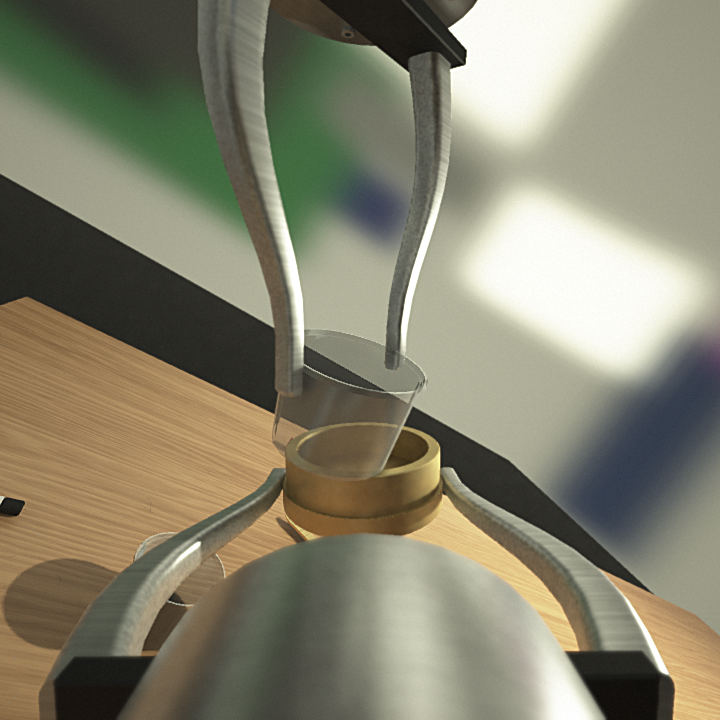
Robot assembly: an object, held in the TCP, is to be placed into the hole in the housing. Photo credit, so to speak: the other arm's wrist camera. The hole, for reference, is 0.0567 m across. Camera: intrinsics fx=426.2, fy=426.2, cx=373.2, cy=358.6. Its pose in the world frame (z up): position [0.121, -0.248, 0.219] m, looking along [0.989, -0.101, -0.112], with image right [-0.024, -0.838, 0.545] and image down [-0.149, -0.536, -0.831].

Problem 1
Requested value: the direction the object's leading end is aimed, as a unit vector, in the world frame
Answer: [0.19, -0.27, -0.94]

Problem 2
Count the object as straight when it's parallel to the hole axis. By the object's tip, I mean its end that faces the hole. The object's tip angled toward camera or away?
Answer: away

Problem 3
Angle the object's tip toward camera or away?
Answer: toward

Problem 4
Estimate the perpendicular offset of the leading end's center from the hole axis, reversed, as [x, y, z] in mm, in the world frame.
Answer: [22.1, -10.2, 6.7]

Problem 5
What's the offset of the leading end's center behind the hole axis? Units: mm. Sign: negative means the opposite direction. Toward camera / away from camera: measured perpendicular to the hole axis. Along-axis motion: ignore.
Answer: -21.7

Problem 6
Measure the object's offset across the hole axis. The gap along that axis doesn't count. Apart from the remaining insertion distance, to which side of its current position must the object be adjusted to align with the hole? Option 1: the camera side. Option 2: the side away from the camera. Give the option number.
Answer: 2

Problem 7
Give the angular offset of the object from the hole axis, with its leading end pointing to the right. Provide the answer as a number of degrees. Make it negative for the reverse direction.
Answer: -16

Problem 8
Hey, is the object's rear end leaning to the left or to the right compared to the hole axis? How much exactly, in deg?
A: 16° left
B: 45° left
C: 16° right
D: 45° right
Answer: C
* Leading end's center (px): x=330, y=442
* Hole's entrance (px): x=362, y=444
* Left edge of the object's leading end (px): x=272, y=429
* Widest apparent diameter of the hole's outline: 132 px
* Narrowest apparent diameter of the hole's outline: 46 px
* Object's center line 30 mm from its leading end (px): x=352, y=372
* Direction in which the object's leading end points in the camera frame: [-0.29, 0.90, 0.32]
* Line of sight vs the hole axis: 70°
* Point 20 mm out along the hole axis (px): x=362, y=399
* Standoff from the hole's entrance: 8.9 mm
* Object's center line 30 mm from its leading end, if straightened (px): x=329, y=364
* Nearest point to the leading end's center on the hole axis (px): x=362, y=424
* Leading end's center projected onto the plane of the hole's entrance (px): x=330, y=465
